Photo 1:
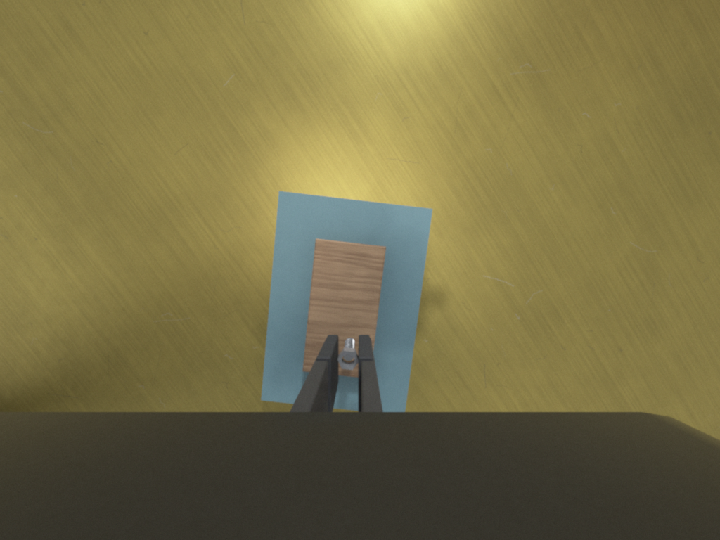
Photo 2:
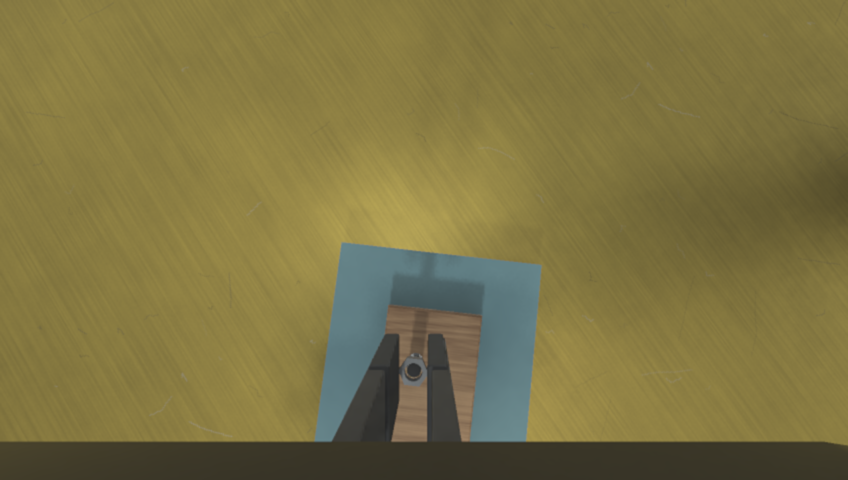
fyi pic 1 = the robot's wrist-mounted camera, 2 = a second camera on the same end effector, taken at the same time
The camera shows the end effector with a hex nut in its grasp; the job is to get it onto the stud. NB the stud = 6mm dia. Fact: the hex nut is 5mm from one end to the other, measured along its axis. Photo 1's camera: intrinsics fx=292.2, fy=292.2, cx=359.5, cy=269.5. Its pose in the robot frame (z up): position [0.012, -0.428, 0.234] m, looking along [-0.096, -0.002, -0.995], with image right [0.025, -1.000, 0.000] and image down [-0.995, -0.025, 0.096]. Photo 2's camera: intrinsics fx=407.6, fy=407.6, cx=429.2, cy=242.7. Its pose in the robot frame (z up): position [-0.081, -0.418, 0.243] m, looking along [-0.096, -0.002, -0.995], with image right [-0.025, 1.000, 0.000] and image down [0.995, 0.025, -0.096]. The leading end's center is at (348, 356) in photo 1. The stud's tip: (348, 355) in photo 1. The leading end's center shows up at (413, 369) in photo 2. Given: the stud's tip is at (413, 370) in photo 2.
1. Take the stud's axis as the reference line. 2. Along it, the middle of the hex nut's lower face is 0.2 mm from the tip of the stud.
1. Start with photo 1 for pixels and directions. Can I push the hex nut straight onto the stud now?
Yes. It's lined up and straight, so guide it straight on.
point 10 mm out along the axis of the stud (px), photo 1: (347, 363)
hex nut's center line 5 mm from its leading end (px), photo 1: (348, 360)
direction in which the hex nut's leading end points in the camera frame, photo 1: [0.00, -0.10, 1.00]
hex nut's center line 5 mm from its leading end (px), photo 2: (413, 372)
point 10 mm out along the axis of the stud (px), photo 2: (412, 376)
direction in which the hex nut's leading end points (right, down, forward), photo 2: [0.00, 0.10, 1.00]
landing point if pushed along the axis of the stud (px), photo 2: (413, 369)
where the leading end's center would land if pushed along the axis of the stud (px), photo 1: (348, 356)
